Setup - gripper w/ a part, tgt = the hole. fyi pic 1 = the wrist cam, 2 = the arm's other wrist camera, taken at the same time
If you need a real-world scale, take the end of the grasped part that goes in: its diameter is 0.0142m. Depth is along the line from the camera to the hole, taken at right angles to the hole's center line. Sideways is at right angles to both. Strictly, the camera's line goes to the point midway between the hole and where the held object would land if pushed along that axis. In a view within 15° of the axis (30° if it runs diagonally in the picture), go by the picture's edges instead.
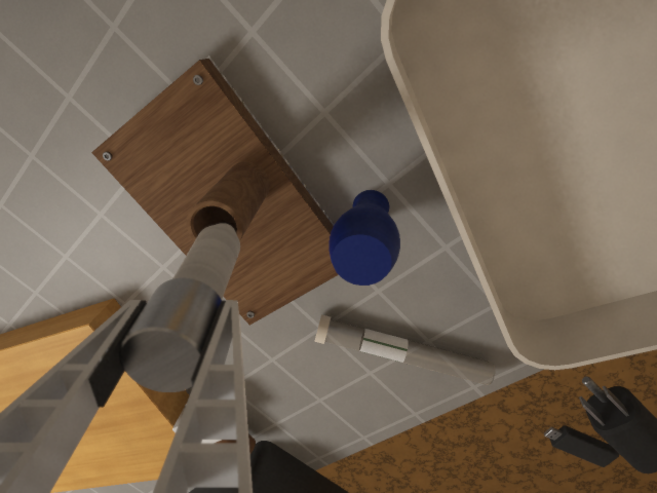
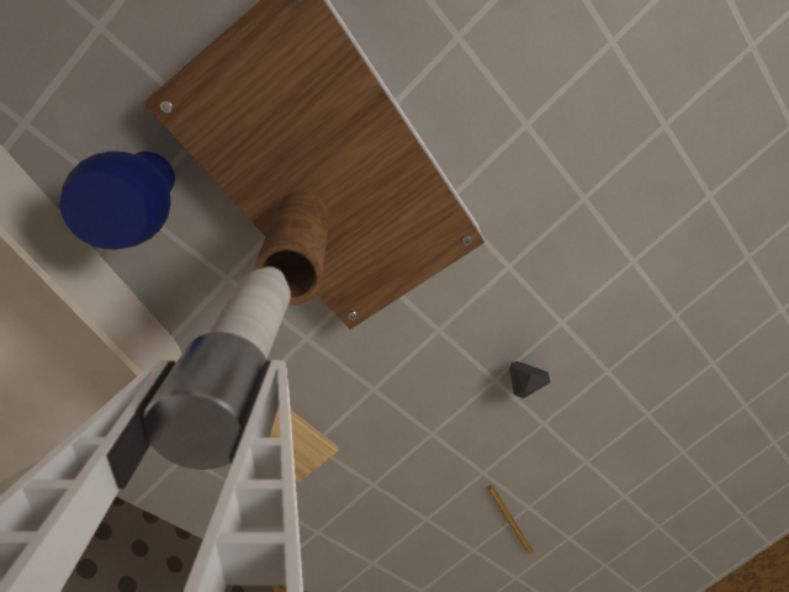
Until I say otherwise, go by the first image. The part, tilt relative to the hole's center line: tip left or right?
left

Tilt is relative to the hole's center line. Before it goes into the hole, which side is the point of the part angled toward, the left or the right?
It's angled toward the left.

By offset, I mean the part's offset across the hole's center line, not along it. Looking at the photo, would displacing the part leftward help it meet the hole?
Yes
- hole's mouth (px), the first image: (214, 227)
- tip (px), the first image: (224, 233)
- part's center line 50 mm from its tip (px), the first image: (180, 324)
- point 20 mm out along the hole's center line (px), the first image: (194, 253)
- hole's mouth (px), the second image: (287, 276)
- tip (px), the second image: (271, 279)
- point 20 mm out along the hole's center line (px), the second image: (279, 310)
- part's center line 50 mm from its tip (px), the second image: (216, 387)
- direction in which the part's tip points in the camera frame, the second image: [0.00, -0.46, 0.89]
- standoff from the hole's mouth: 3.2 mm
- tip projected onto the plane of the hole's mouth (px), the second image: (272, 274)
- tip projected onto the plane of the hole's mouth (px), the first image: (226, 229)
